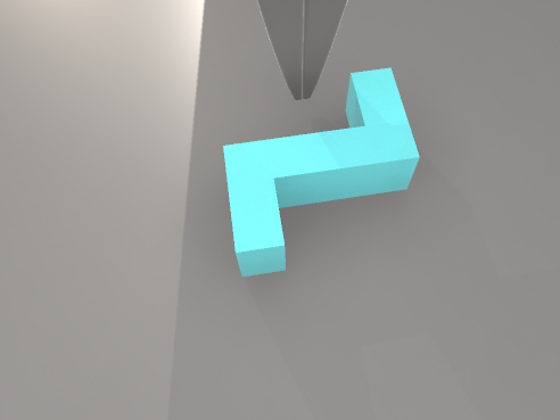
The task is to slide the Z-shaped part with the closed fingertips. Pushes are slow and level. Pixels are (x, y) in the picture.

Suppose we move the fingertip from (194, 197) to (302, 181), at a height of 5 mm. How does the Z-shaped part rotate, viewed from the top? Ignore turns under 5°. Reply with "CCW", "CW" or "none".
none
